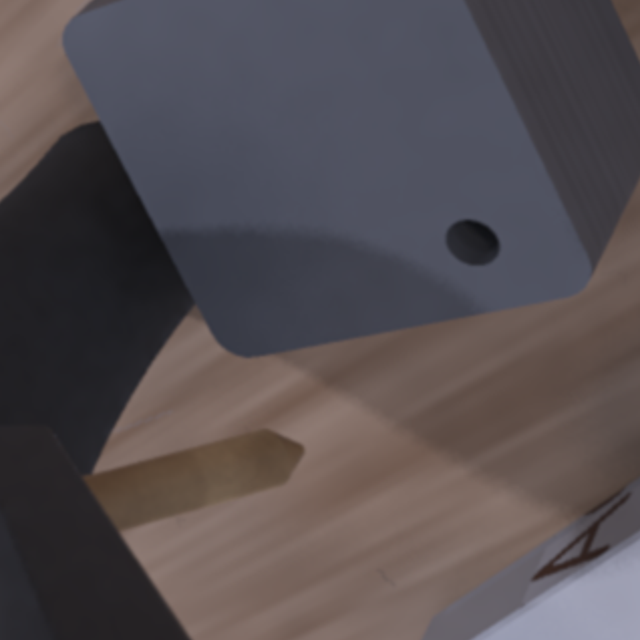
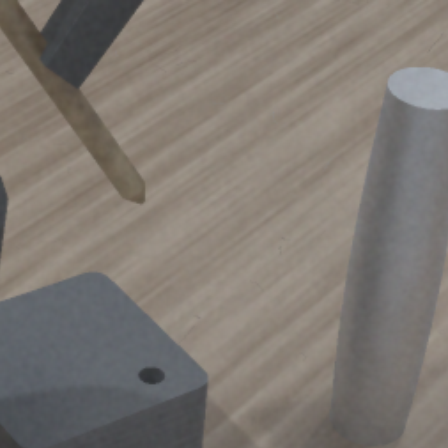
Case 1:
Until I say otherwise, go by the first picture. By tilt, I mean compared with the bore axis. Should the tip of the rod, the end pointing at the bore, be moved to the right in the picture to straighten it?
No
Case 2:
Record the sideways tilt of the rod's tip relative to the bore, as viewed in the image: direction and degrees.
Right, 33.8°
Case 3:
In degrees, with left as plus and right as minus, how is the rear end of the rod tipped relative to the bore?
+33.8°
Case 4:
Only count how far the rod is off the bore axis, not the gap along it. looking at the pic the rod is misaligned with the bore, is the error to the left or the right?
to the left
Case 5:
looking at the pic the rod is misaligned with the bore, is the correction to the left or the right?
to the right
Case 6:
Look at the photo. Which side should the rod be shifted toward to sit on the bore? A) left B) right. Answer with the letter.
B
